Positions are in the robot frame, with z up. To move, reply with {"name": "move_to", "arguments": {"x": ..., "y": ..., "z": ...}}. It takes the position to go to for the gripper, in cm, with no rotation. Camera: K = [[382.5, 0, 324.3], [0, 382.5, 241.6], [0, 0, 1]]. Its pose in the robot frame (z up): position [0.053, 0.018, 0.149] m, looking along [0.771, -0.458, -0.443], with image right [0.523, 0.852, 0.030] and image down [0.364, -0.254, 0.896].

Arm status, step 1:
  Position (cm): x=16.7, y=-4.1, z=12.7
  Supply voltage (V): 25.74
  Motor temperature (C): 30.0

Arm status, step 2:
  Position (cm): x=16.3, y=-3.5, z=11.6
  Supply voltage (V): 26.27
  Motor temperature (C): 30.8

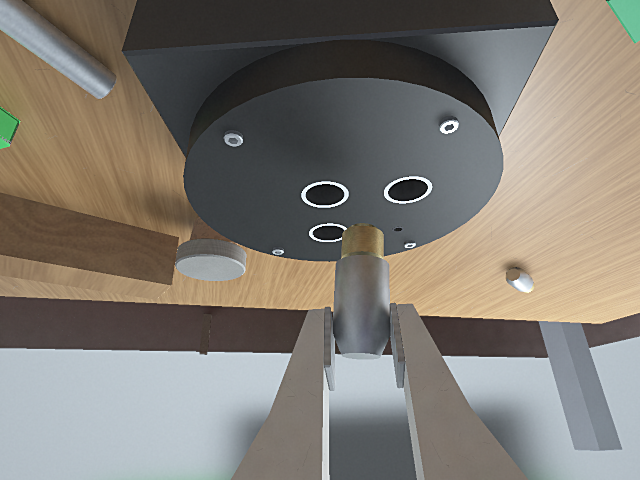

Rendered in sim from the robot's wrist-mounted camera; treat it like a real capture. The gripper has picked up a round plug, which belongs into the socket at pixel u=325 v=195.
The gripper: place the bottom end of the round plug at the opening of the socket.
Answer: {"name": "move_to", "arguments": {"x": 15.9, "y": -4.8, "z": 9.8}}
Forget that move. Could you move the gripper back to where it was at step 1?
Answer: {"name": "move_to", "arguments": {"x": 16.7, "y": -4.1, "z": 12.7}}
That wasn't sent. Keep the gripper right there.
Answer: {"name": "move_to", "arguments": {"x": 16.3, "y": -3.5, "z": 11.6}}
